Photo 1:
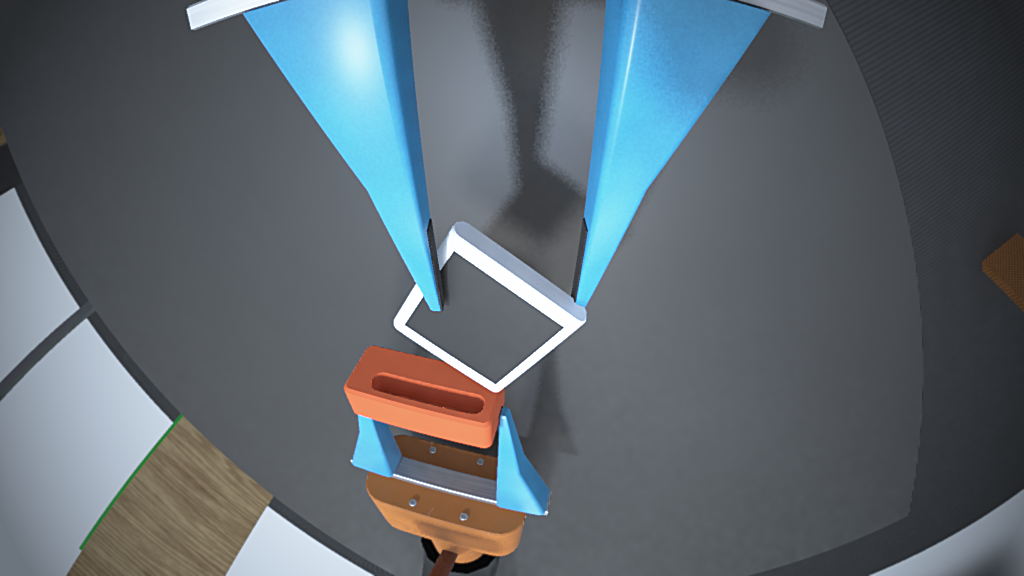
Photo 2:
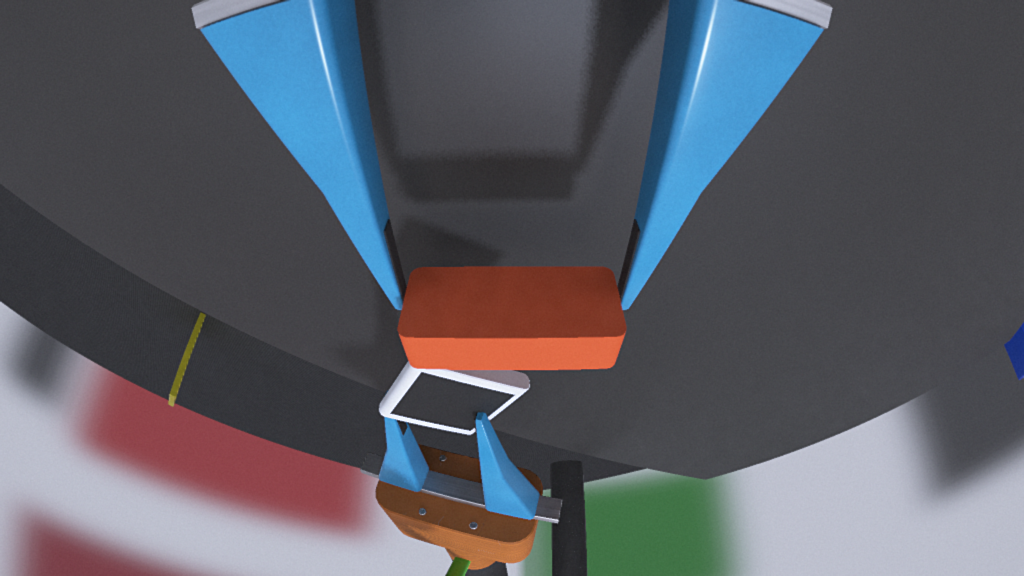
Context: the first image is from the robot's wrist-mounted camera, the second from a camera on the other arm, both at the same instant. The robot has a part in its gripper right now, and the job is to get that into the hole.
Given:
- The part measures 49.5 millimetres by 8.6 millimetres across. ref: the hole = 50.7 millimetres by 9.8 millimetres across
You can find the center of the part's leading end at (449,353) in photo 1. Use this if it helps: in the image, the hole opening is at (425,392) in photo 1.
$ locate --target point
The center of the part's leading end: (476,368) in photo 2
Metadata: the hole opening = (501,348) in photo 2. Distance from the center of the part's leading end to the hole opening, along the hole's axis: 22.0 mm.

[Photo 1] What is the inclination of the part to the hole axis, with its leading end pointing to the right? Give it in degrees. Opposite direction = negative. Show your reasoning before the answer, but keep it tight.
Leading end at (449,353)
50 mm back along its center line: (518,277)
If it were straight, that would be at (437,244)
The difference has a component of 73.7 px to the right
At about 3.28 px/mm, that's 73.7 / 3.28 = 22.5 mm
Its tail end leans asin(22.5 / 50) = 27° that way, so its leading end points to the left
So: -27
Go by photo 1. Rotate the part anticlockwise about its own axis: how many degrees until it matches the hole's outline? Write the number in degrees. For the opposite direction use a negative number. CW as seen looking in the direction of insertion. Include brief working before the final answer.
Across its leading end, its midline runs from (396,318) to (500,386)
Matched to the hole, that would run from (395,321) to (501,383)
So it's rolled about 3° clockwise
So: 3
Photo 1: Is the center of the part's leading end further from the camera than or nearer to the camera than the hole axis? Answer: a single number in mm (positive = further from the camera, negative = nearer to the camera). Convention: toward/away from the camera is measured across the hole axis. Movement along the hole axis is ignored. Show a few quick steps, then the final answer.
Photo 1: leading end at (449,353), hole at (425,392)
Photo 2: leading end at (476,368), hole at (501,348)
Let g be the gap along the axis, d the offset away from photo 1's camera, and s the offset to the right in photo 1
s ≈ 11.9 mm
In photo 1 it looks 13.0 mm out along the axis: 0.6 g + 0.8 d - 0.05 s = 13.0
In photo 2 it looks 7.6 mm out along the axis: 0.57 g - 0.71 d - 0.41 s = 7.6
Solving: g = 22.3 mm, d = 0.3 mm
So: 0.3
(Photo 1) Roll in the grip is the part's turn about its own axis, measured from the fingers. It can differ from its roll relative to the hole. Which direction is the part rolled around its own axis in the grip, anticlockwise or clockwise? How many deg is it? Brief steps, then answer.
Across its leading end, its midline runs from (396,318) to (500,386)
Square in the fingers, that would run from (390,334) to (503,370)
So it's rolled about 19° clockwise
So: 19° clockwise
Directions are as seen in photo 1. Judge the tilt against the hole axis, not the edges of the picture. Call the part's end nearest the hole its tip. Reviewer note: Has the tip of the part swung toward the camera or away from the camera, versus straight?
The tip has swung 16° away from the camera.
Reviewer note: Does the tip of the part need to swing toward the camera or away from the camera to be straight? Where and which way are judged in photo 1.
The tip needs to swing 16° toward the camera.
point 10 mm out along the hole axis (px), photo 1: (422,378)
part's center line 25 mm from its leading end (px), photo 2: (450,395)
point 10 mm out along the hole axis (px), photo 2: (502,364)
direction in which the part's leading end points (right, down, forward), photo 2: [0.51, -0.60, -0.61]
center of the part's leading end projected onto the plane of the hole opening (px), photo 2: (471,334)
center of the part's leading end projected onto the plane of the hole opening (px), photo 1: (453,387)
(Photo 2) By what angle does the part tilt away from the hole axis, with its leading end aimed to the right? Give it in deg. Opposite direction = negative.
31
